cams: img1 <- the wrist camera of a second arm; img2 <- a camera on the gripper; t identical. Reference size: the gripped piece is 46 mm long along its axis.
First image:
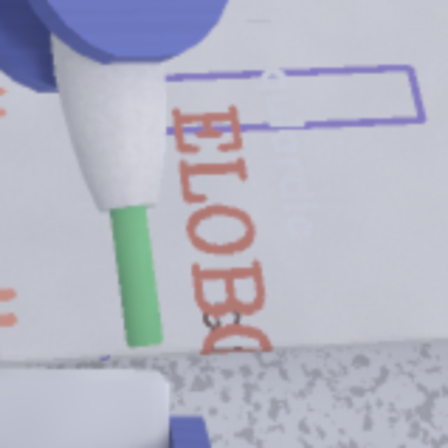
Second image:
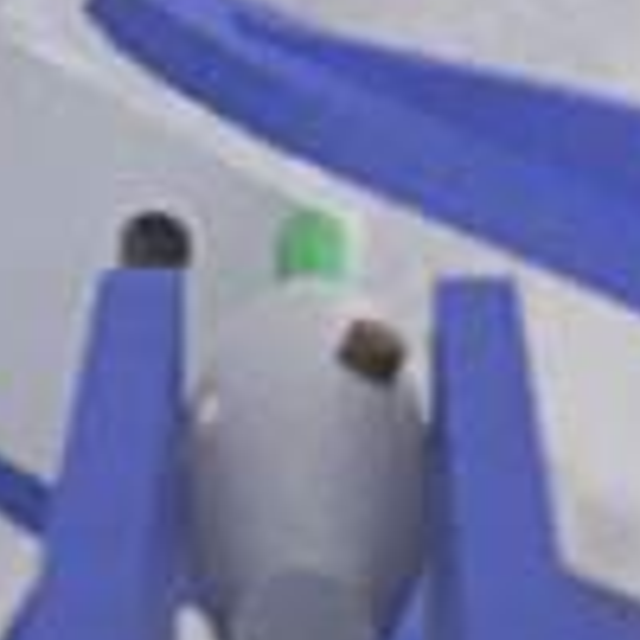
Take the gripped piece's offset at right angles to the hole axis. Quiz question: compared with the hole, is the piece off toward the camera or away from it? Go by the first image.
Toward it
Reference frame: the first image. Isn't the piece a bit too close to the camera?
Yes
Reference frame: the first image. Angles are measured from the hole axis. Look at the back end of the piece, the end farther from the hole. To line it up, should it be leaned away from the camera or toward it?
Away
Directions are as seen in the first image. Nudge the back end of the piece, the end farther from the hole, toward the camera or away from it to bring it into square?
Away from it
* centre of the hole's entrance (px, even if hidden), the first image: [95, 376]
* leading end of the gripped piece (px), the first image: [145, 346]
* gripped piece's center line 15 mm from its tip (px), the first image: [125, 193]
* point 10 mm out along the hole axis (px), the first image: [96, 276]
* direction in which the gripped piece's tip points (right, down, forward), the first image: [0.12, 0.94, -0.32]
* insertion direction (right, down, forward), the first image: [-0.02, 0.92, -0.40]
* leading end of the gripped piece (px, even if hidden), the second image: [311, 240]
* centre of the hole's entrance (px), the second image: [153, 251]
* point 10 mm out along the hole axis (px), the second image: [141, 289]
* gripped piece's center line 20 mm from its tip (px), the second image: [308, 388]
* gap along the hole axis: 2.4 mm
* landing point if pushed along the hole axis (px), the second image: [312, 231]
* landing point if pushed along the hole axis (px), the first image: [145, 371]
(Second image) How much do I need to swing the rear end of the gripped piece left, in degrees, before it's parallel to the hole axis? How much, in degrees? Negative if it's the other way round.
1
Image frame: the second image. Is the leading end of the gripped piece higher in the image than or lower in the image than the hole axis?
higher
